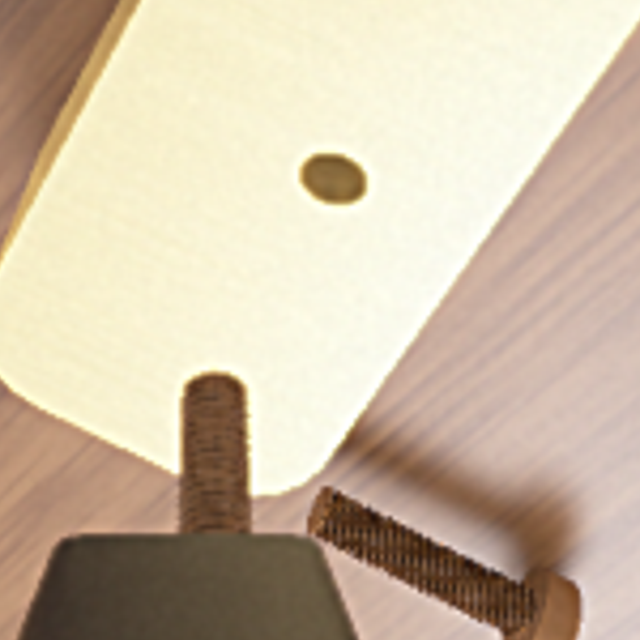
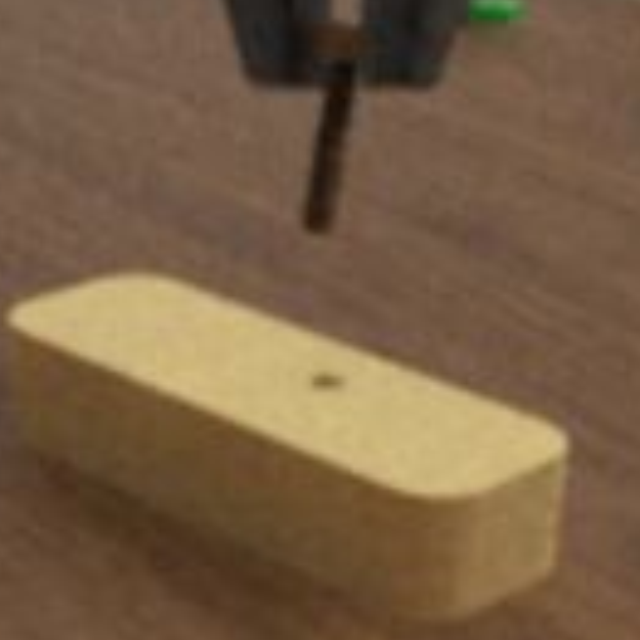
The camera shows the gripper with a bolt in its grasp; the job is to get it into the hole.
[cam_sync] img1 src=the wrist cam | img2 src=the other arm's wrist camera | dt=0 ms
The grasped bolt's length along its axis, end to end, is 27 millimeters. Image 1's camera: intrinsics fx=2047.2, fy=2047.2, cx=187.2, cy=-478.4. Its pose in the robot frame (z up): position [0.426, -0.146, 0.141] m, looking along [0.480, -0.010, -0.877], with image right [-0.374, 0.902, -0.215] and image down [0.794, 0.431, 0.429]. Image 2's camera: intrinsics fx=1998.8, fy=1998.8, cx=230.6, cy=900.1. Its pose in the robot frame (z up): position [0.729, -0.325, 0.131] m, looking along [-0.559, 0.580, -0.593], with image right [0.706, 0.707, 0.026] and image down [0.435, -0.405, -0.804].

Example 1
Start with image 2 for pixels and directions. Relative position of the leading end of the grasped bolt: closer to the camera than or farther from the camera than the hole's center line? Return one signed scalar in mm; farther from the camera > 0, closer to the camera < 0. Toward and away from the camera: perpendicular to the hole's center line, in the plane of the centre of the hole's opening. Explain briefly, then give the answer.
Image 2: leading end at (316, 233), hole at (326, 381)
Image 1: leading end at (214, 391), hole at (333, 179)
Let g be the gap along the axis, d the offset away from image 2's camera, and s the offset to the right in image 2
s ≈ -2.5 mm
In image 2 it looks 19.7 mm out along the axis: 0.93 g + 0.37 d = 19.7
In image 1 it looks -5.0 mm across the axis (right is positive): 0.89 d + 0.45 s = -5.0
Solving: g = 22.9 mm, d = -4.4 mm
=> -4.4
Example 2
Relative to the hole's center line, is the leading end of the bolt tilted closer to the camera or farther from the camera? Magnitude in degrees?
closer, 10°
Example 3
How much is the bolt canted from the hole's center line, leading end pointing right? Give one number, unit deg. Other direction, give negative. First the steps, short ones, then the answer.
Leading end at (316, 233)
20 mm back along its center line: (342, 79)
If it were straight, that would be at (324, 82)
The difference has a component of 18.0 px right
At about 7.52 px/mm, that's 18.0 / 7.52 = 2.4 mm
Its back end leans asin(2.4 / 20) = 7° that way, so its leading end points left
=> -7
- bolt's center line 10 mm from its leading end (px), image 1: (215, 522)
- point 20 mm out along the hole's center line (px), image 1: (290, 379)
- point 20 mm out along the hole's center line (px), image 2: (333, 245)
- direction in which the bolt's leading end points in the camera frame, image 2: [-0.15, 0.88, 0.44]
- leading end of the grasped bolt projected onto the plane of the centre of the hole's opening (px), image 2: (308, 392)
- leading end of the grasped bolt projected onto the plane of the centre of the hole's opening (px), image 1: (273, 160)
